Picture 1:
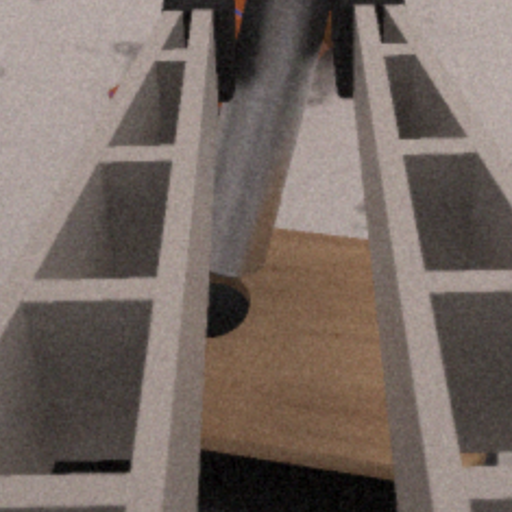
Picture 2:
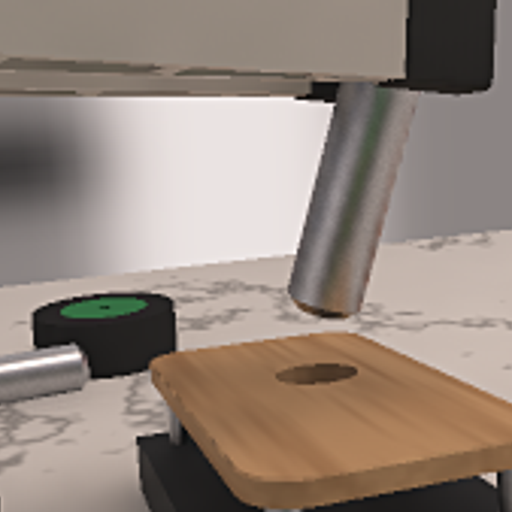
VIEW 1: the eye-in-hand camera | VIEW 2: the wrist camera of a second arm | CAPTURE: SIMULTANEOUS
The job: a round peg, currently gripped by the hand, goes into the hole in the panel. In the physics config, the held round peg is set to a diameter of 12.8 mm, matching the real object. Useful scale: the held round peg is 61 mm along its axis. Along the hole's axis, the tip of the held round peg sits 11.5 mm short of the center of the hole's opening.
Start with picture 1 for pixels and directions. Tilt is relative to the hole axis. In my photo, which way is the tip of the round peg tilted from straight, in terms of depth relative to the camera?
Toward the camera
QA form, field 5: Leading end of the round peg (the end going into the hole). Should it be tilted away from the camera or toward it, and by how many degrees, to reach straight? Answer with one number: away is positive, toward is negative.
12°
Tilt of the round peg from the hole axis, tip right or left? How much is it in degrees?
left, 15°
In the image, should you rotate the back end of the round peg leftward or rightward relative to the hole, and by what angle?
Leftward, 15°
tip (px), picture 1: (226, 261)
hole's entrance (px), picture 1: (209, 302)
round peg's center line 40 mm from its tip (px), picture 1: (276, 53)
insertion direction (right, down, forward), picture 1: [0.03, 0.79, 0.61]
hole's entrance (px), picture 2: (316, 373)
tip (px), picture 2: (321, 310)
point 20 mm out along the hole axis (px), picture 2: (308, 259)
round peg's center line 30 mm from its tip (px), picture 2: (366, 137)
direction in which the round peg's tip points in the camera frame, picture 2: [-0.24, 0.95, 0.20]
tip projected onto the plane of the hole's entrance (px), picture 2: (326, 377)
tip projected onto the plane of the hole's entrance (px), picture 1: (229, 303)
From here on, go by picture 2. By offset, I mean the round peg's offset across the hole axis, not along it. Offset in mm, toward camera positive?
3.2 mm
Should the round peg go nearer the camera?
No
